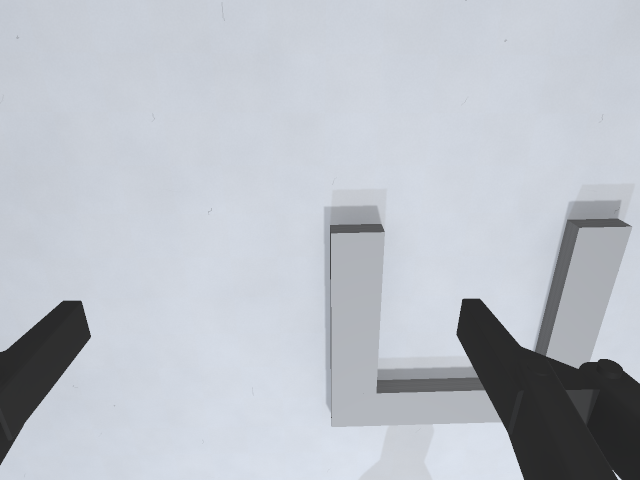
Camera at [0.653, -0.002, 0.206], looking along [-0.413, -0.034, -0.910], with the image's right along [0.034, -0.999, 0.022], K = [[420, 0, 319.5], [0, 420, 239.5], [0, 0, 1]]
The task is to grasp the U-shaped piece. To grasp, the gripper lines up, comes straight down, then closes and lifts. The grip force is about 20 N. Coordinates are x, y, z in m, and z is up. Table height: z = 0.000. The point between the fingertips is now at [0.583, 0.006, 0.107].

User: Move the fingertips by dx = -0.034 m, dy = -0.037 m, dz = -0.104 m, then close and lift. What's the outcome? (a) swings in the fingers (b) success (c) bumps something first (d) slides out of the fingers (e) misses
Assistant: b

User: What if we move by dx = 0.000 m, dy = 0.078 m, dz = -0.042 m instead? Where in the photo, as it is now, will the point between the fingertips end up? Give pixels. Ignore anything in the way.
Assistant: [69, 248]

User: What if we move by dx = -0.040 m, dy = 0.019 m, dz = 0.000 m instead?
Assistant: [216, 422]

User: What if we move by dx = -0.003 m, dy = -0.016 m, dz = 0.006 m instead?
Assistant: [332, 342]

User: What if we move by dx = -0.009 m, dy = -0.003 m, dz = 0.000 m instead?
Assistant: [286, 345]

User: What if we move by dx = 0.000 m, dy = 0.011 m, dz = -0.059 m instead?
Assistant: [258, 233]

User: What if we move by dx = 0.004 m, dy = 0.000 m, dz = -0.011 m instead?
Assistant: [277, 287]
